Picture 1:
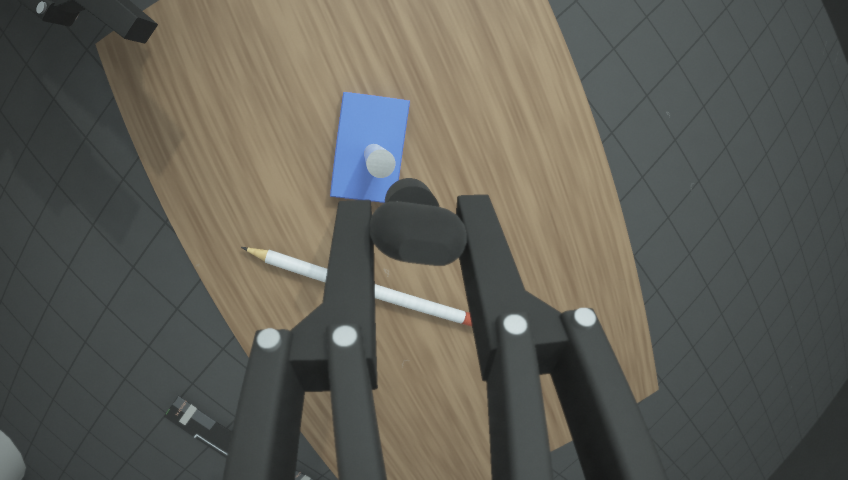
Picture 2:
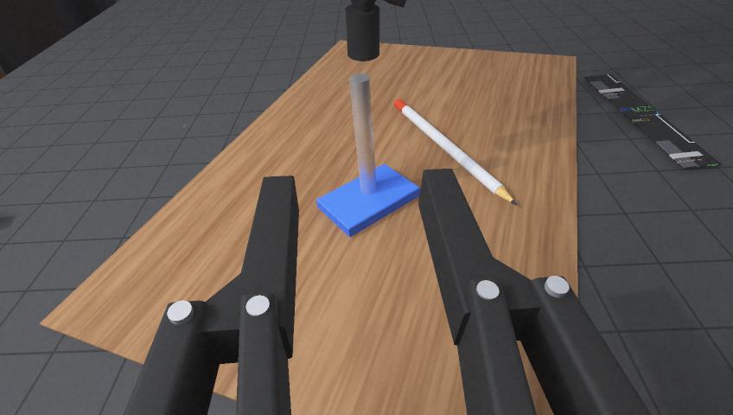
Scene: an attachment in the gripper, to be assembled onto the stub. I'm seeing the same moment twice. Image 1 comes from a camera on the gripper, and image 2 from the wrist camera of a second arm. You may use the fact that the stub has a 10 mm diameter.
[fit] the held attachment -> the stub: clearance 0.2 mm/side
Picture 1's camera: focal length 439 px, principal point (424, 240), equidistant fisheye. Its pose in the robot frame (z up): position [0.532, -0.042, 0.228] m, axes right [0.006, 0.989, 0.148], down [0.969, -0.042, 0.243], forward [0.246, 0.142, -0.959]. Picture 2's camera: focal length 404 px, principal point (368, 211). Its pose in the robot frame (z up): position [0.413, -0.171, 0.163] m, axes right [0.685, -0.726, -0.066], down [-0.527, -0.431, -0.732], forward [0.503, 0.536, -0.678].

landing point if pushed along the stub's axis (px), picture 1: (406, 199)
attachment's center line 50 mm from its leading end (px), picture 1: (420, 238)

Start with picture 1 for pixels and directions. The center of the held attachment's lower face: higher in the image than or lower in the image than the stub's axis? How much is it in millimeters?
lower, 12.6 mm
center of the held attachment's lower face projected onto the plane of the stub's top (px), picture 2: (364, 64)

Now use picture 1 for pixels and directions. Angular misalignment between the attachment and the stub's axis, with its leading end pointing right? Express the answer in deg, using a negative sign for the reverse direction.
3.6

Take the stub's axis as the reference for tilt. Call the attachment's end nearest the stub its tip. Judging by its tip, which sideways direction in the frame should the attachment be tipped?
Left

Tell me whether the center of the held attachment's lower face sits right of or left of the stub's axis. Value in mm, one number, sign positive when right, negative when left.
8.9

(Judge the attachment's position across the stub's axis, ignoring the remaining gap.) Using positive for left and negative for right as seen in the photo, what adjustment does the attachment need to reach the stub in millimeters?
+8.9 mm
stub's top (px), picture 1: (381, 163)
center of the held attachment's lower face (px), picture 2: (363, 54)
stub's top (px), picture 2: (359, 78)
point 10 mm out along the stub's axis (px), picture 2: (357, 57)
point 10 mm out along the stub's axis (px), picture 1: (382, 165)
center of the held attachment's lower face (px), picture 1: (408, 201)
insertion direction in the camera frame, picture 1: [-0.15, -0.24, 0.96]
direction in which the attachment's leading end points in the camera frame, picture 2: [0.02, 0.71, 0.71]
